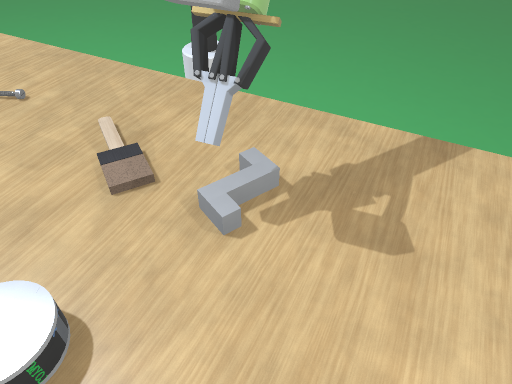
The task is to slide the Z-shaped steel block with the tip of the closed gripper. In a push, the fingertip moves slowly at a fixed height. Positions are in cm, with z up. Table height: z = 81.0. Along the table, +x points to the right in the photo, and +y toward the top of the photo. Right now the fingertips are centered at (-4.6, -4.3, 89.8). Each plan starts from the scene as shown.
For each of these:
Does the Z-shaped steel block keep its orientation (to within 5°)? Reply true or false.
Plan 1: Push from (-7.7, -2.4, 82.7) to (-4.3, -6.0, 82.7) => false
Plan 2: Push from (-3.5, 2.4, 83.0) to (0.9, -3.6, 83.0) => false
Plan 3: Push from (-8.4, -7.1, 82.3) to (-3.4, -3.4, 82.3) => true
